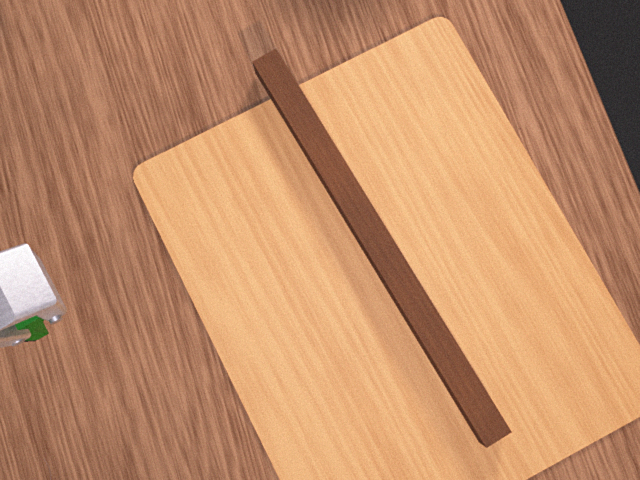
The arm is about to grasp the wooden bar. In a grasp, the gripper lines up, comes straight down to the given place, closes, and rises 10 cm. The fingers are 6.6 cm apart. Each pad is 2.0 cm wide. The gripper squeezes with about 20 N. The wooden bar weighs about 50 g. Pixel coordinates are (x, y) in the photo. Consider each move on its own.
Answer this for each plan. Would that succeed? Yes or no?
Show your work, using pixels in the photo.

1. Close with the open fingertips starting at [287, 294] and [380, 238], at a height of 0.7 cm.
Way in: a finger hits the wooden bar at [392, 249].
Answer: No

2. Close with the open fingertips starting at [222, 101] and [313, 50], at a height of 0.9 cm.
Way in: clear.
The fingers overlap it by 0.9 cm from their tips.
Width at the pads: 1.6 cm
Once gripped, the pads press on it head-on.
Weight: about 50 g
Center of mass: [375, 241], 12.6 cm horizontally from the middle of where it's gripped
The pads can hold that.
Answer: Yes

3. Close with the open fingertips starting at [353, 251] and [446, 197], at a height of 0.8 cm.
Way in: clear.
The fingers overlap it by 1.1 cm from their tips.
Width at the pads: 1.6 cm
Once gripped, the pads press on it head-on.
Weight: about 50 g
Center of mass: [375, 241], 0.1 cm horizontally from the middle of where it's gripped
The pads can hold that.
Answer: Yes

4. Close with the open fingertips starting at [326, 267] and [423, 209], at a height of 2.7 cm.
Way in: clear.
Between the pads: nothing. They close 0.8 cm short of it.
Answer: No

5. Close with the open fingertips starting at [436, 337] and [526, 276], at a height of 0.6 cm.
Way in: a finger hits the wooden bar at [430, 323].
Answer: No
